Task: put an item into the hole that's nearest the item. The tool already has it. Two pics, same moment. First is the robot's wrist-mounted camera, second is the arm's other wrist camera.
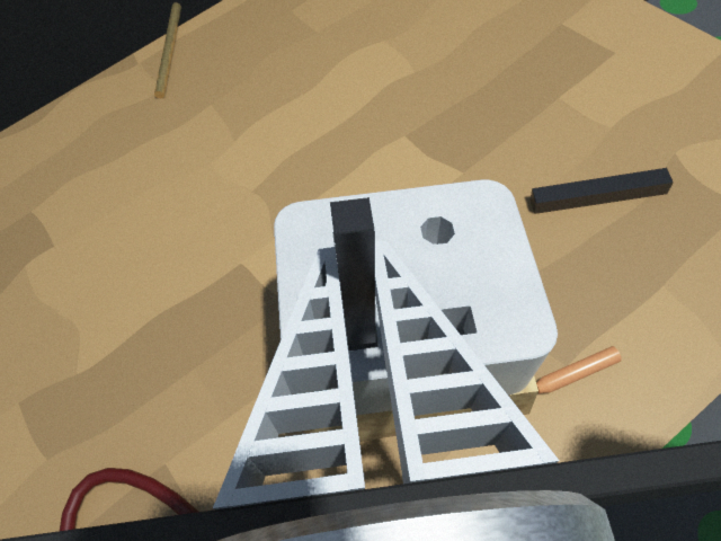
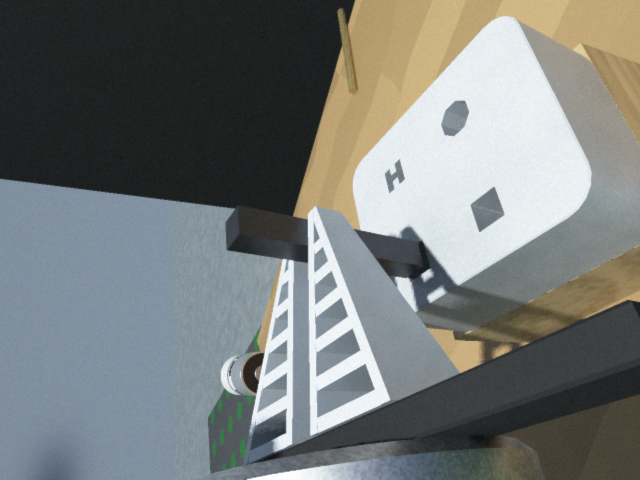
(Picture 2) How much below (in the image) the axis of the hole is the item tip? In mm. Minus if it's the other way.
-0.1

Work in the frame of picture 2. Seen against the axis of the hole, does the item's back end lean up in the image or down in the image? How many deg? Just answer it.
down, 0.1 degrees
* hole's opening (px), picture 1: (359, 333)
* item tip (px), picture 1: (359, 331)
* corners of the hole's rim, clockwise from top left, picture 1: (342, 321), (373, 317), (378, 346), (345, 350)
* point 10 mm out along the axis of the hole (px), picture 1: (358, 317)
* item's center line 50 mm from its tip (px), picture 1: (352, 220)
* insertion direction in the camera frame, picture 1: [0.03, 0.50, 0.86]
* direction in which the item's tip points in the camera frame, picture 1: [0.03, 0.50, 0.86]
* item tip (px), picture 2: (412, 260)
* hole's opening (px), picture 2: (415, 261)
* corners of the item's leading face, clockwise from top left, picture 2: (401, 254), (417, 241), (424, 266), (406, 278)
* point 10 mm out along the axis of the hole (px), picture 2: (386, 255)
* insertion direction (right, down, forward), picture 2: [0.86, 0.16, 0.48]
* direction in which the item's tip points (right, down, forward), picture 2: [0.86, 0.16, 0.49]
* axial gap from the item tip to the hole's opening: 1.2 mm
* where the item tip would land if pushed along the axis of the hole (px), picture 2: (415, 260)
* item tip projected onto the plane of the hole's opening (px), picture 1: (359, 333)
